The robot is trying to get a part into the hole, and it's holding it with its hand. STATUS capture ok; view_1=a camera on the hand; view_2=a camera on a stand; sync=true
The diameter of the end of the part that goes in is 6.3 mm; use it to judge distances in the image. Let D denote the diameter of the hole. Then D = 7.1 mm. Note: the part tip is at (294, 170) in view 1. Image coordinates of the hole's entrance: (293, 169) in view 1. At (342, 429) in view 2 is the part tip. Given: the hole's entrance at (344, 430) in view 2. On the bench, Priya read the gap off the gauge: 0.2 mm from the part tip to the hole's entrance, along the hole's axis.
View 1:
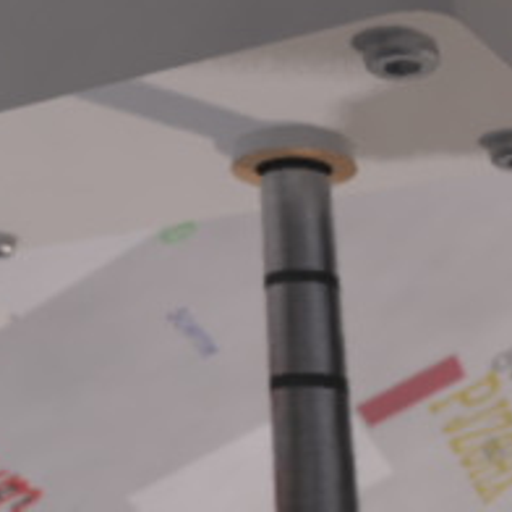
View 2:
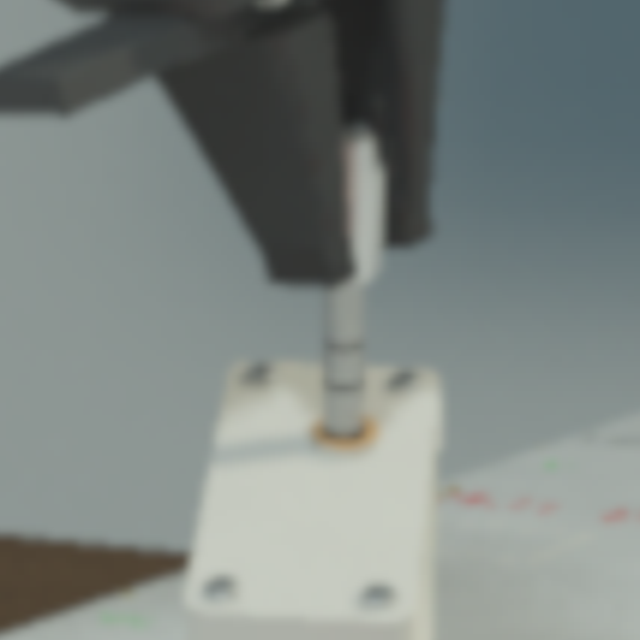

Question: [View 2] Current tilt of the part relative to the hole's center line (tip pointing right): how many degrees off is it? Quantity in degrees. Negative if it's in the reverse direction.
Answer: 0
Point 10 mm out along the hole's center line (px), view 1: (301, 290)
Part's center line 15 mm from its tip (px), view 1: (306, 358)
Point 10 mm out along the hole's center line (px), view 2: (345, 377)
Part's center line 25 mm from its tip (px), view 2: (345, 294)
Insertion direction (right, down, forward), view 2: [0.02, 0.80, 0.61]
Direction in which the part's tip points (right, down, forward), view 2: [0.02, 0.79, 0.61]
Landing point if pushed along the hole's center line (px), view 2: (342, 430)
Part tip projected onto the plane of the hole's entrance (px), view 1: (294, 168)
